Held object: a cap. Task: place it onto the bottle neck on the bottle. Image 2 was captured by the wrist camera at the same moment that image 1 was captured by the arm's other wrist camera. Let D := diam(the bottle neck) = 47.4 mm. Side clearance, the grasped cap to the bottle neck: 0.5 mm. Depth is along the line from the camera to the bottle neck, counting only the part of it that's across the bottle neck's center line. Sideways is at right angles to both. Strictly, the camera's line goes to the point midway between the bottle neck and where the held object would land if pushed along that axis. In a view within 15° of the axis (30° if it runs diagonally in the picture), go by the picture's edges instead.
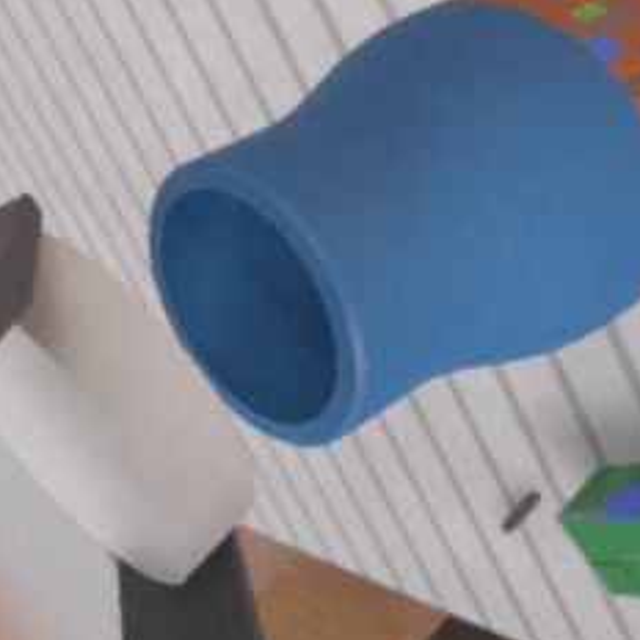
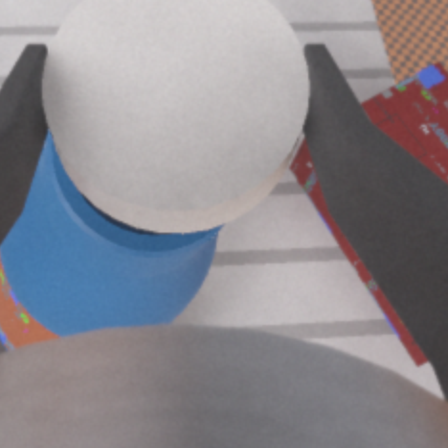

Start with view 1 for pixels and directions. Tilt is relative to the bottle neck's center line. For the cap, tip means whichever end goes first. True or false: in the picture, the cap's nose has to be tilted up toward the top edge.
False
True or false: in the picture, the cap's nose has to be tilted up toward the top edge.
False
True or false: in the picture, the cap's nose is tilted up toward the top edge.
True
